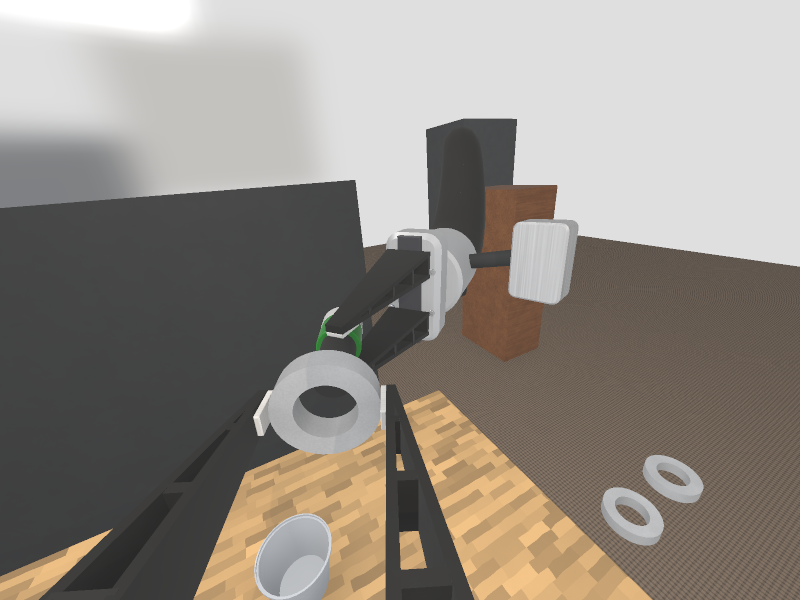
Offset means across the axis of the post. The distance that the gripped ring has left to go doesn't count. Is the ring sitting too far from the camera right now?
Yes
